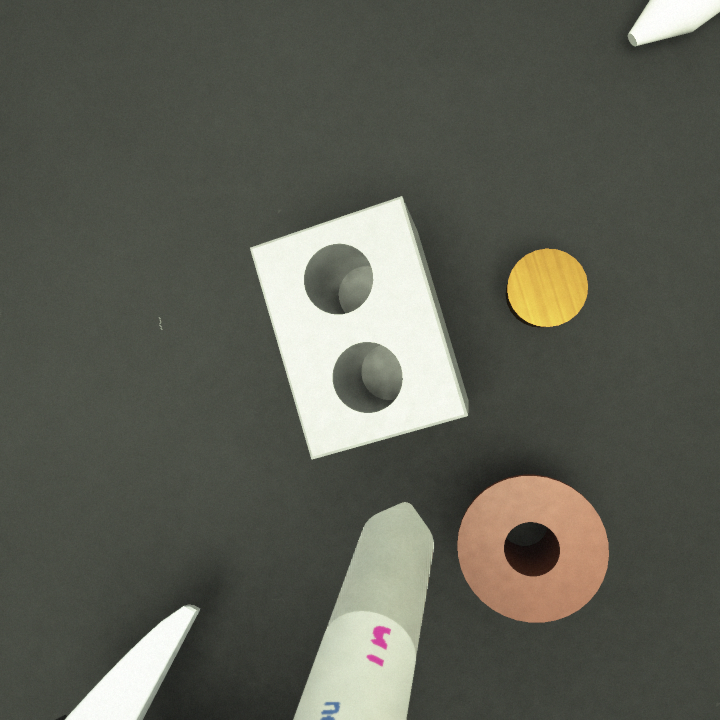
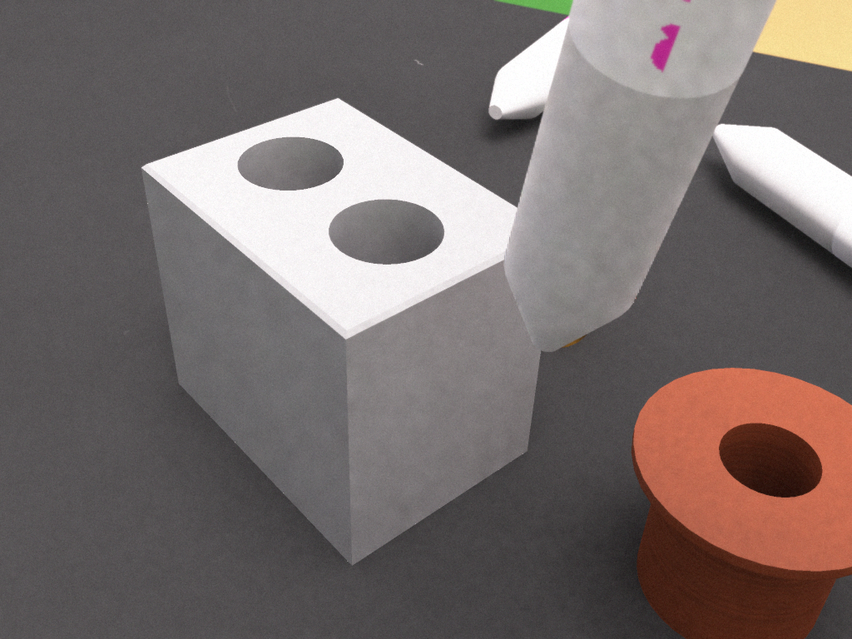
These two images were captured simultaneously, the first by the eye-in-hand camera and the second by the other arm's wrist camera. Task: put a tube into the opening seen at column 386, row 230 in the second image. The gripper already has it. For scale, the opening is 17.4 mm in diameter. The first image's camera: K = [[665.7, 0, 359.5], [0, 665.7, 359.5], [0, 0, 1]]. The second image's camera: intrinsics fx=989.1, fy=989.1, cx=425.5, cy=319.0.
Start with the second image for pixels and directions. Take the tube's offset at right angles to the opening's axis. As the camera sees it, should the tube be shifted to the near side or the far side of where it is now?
the far side

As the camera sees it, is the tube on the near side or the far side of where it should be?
the near side

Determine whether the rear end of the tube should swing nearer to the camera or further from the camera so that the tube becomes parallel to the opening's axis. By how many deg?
Further, 15 degrees

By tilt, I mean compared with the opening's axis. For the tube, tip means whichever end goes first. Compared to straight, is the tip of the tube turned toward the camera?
No
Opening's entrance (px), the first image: [367, 377]
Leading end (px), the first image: [405, 509]
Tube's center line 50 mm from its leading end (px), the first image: [367, 656]
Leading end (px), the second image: [546, 339]
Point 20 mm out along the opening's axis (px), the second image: [387, 108]
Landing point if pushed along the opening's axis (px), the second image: [545, 343]
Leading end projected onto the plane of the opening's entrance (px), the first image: [405, 509]

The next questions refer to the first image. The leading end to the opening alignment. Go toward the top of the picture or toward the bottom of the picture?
Up
